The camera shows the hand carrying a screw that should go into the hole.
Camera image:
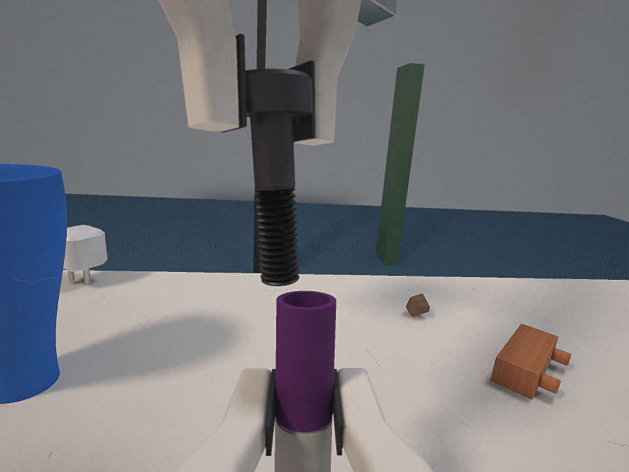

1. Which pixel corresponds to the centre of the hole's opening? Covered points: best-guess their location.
[306, 299]
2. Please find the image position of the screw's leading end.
[280, 279]
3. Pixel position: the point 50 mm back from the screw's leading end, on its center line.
[270, 106]
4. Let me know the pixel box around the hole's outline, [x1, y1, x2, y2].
[282, 292, 330, 307]
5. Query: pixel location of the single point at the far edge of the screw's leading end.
[280, 273]
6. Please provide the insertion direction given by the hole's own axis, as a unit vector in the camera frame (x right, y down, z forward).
[-0.02, 0.99, 0.15]
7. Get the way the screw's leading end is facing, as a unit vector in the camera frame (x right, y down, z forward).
[0.03, 0.97, 0.24]
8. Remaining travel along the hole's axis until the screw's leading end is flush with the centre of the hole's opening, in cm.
0.28 cm
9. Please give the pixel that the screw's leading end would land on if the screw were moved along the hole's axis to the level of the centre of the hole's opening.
[280, 288]
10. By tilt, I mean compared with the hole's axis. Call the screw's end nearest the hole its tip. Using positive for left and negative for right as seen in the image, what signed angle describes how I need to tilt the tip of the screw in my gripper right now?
3°
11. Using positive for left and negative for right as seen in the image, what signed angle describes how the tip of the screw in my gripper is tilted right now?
-3°
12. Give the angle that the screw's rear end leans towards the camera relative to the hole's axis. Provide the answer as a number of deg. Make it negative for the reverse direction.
5
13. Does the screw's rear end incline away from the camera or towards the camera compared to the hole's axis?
Towards
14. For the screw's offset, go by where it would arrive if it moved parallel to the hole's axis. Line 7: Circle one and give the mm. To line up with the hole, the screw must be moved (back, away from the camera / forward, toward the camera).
Forward, toward the camera, 10.1 mm
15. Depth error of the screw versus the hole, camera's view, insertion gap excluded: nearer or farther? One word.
farther
